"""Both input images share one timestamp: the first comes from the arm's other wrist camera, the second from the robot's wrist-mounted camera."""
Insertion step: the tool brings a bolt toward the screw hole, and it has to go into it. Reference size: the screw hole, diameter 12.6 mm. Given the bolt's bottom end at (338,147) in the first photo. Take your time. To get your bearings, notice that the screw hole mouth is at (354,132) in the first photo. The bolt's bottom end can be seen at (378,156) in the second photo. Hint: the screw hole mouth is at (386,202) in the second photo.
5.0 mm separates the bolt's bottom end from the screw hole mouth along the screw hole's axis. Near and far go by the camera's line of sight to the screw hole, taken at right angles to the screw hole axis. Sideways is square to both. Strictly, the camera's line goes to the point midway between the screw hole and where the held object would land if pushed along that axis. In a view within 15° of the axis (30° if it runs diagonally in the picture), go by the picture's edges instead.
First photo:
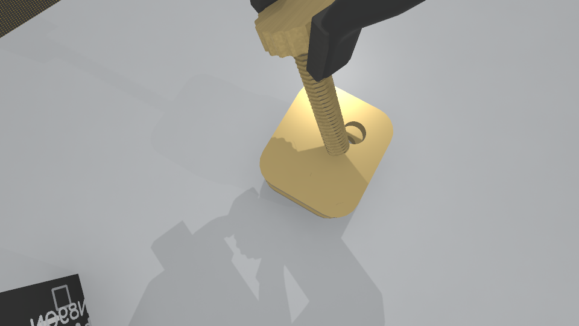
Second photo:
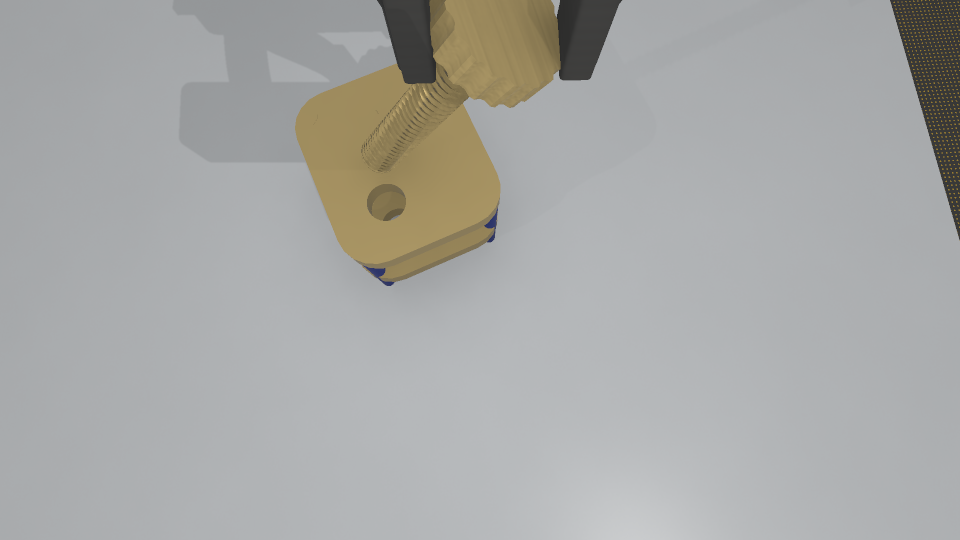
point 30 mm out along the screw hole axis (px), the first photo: (370,110)

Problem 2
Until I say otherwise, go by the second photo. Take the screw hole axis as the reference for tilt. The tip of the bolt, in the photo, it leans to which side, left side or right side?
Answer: left
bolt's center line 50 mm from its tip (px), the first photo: (312,61)
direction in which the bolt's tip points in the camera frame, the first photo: [0.32, 0.60, 0.73]

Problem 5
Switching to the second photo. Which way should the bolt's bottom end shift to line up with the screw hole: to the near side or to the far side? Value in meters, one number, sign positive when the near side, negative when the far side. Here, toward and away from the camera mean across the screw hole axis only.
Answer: 0.013

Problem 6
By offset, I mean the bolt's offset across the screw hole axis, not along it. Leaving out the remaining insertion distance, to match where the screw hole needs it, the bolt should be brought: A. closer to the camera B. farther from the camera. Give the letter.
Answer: A
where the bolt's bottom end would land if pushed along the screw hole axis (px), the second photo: (381,163)
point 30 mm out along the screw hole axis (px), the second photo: (363,161)
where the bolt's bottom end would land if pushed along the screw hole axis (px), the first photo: (336,150)
